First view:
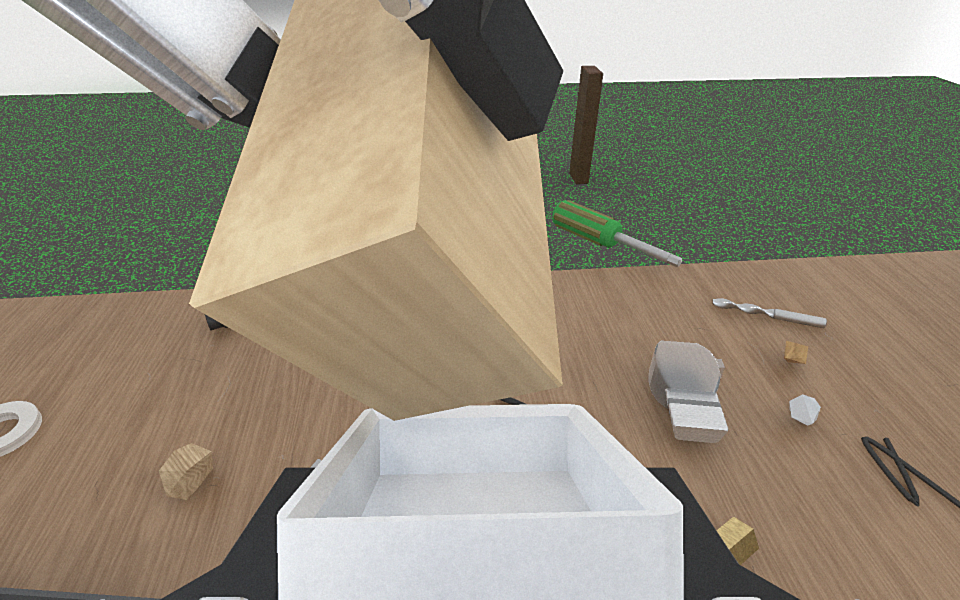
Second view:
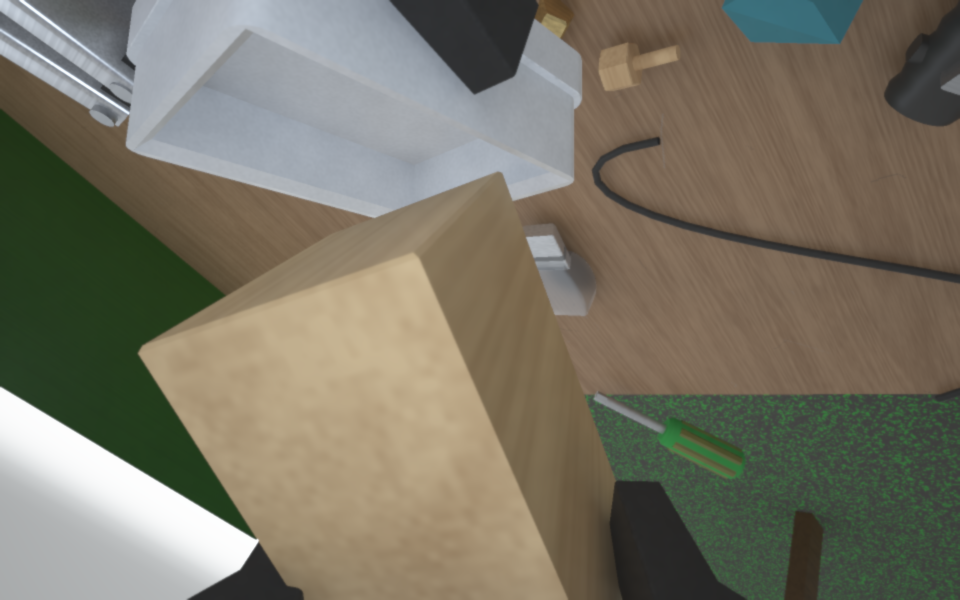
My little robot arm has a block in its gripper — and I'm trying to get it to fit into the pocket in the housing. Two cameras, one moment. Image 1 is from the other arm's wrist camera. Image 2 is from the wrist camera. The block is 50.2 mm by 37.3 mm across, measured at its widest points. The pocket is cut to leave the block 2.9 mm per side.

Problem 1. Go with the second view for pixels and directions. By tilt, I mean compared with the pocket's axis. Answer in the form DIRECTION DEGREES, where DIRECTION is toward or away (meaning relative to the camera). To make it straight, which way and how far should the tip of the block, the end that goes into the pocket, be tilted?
away 21
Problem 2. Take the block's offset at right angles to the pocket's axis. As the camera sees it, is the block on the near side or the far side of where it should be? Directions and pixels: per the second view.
the near side
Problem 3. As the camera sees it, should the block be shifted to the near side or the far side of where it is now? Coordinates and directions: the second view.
the far side
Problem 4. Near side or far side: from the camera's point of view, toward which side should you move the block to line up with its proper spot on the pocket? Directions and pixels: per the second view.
Far side
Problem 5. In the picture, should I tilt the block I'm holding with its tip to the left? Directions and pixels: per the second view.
No
